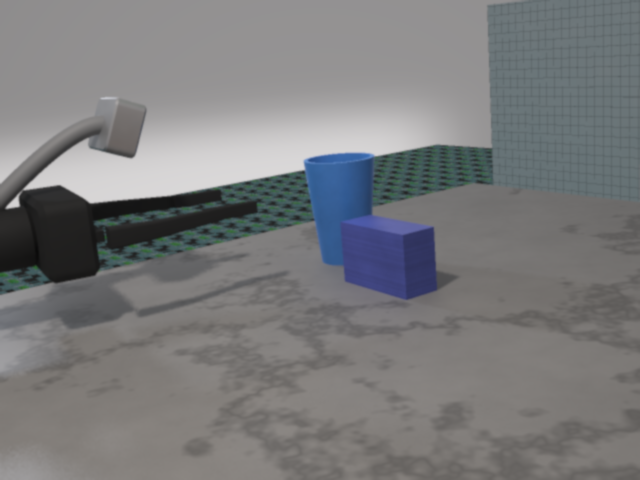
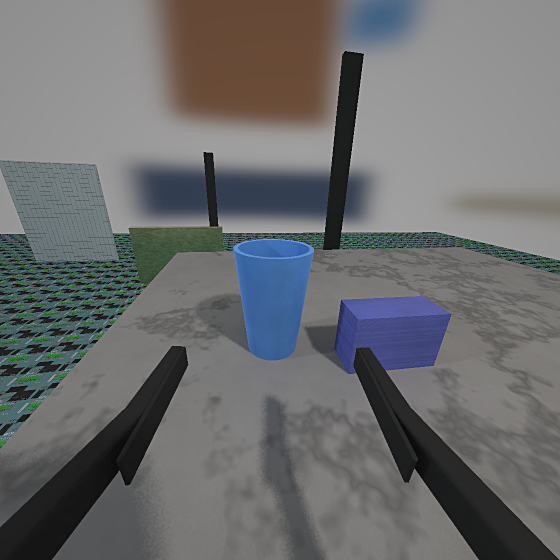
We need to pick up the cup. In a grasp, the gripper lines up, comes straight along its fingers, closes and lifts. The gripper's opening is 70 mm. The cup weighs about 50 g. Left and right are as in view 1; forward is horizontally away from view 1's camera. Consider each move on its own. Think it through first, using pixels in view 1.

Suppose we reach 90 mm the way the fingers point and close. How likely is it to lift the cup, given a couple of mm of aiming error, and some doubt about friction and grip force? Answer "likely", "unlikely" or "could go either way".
Open fingertips: [313, 179] and [352, 188]
Their height above the table: 70 mm
Way in: clear.
The fingers overlap it by 21 mm from their tips.
Width at the pads: 55 mm
Once gripped, the pads press on it about 20° from head-on.
Weight: about 50 g
Center of mass: [342, 210]
The pads can hold that.
Answer: likely

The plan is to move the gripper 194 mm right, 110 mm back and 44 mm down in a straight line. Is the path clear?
Path of the gripper's tip: [237, 200] to [503, 268]
Height above the table: 70 mm to 26 mm
After 120 mm, a finger hits the box at [341, 231].
Answer: No.

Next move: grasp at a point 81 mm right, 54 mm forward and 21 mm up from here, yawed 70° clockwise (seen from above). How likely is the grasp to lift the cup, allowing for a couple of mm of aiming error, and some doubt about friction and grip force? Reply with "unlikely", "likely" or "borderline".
Open fingertips: [305, 164] and [357, 152]
Their height above the table: 91 mm
Way in: clear.
The fingers overlap it by 22 mm from their tips.
Width at the pads: 57 mm
Once gripped, the pads press on it about 20° from head-on.
Weight: about 50 g
Center of mass: [342, 210]
The pads can hold that.
Answer: likely

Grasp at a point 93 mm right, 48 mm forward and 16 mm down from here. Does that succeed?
Open fingertips: [330, 195] and [369, 205]
Their height above the table: 53 mm
Way in: clear.
The fingers overlap it by 34 mm from their tips.
Width at the pads: 54 mm
Once gripped, the pads press on it about 5° from head-on.
Weight: about 50 g
Center of mass: [342, 210]
The pads can hold that.
Answer: Yes

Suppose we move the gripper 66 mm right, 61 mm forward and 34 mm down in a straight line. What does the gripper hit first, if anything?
Path of the gripper's tip: [237, 200] to [320, 218]
Height above the table: 70 mm to 36 mm
After 86 mm, a finger hits the cup at [330, 217].
Answer: The cup

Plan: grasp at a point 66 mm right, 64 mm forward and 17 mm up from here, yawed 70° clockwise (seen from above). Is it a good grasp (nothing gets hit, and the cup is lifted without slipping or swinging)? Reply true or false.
Open fingertips: [288, 168] and [341, 156]
Their height above the table: 87 mm
Way in: clear.
The fingers overlap it by 4 mm from their tips.
They meet a corner or a slope.
That's too steep for friction to hold.
Answer: false

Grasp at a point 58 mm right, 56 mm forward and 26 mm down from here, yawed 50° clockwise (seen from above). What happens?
Open fingertips: [295, 221] and [325, 204]
Their height above the table: 43 mm
Way in: clear.
Between the pads: nothing. They close 3 mm short of it.
Answer: The fingers miss it, and close on air.

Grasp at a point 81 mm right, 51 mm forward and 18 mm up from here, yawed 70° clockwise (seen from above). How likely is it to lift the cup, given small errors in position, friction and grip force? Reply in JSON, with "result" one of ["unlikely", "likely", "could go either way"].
Open fingertips: [305, 168] and [357, 155]
Their height above the table: 88 mm
Way in: clear.
The fingers overlap it by 23 mm from their tips.
Width at the pads: 59 mm
Once gripped, the pads press on it about 20° from head-on.
Weight: about 50 g
Center of mass: [342, 210]
The pads can hold that.
Answer: {"result": "likely"}
